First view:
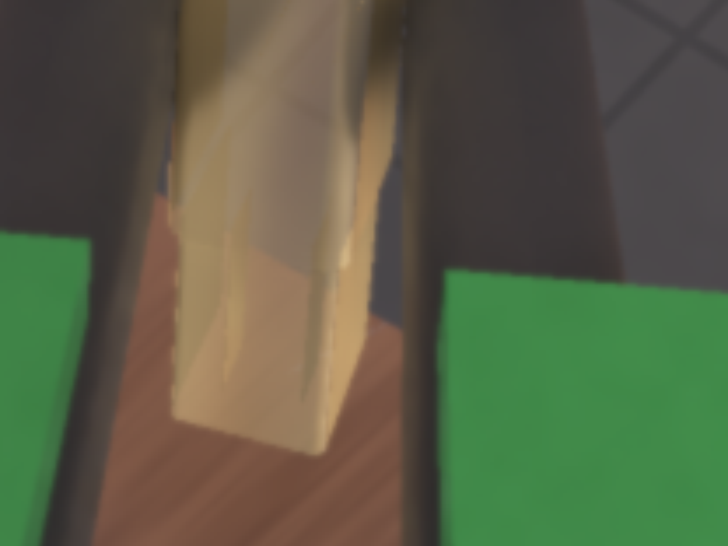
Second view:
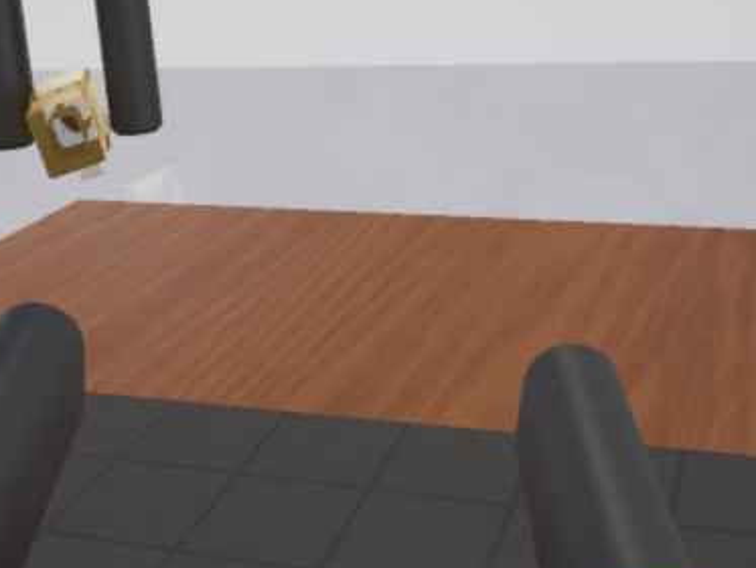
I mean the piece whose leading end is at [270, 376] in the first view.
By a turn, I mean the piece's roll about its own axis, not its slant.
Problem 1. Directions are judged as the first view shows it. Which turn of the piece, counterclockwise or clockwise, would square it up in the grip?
Counterclockwise
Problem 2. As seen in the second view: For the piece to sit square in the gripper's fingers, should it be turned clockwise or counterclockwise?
Clockwise
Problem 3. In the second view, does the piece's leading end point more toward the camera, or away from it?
Toward
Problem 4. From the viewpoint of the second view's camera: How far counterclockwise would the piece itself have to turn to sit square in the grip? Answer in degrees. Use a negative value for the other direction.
-13
